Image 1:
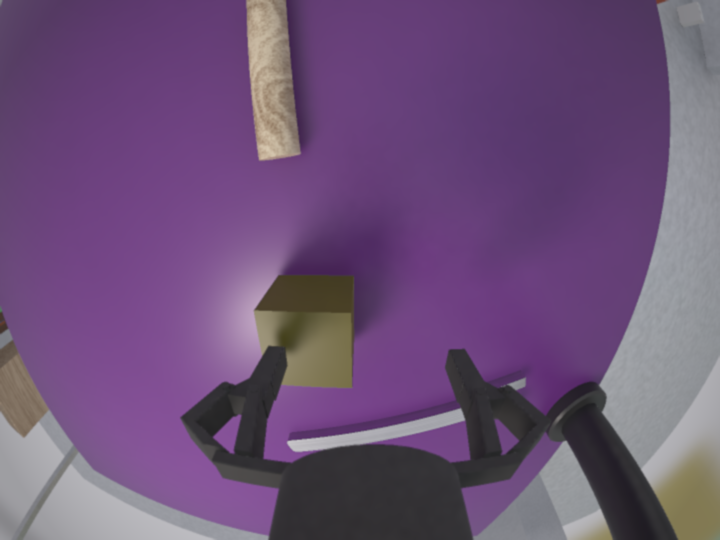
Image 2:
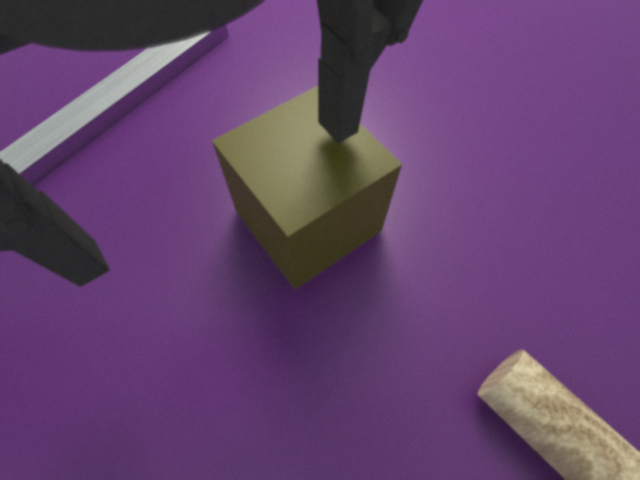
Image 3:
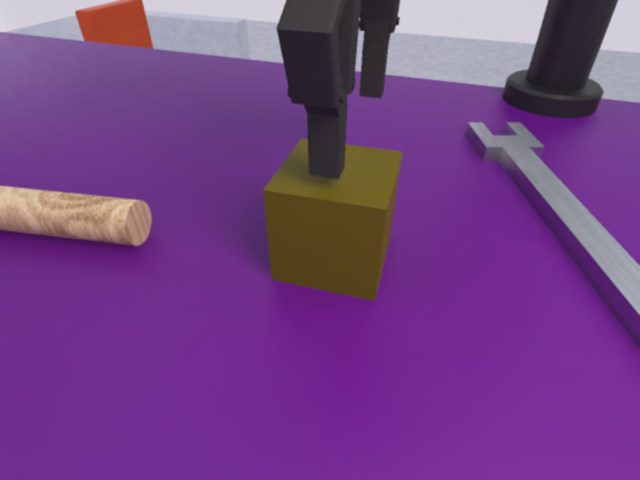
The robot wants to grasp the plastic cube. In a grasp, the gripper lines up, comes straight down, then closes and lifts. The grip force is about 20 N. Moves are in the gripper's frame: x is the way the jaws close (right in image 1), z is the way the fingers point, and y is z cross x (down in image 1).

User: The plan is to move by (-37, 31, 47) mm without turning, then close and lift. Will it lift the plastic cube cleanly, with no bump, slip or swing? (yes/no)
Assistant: yes

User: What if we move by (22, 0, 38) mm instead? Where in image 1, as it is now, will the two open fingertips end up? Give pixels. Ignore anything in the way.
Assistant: (329, 324) and (462, 325)

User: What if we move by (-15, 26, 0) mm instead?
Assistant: (268, 385) and (415, 391)
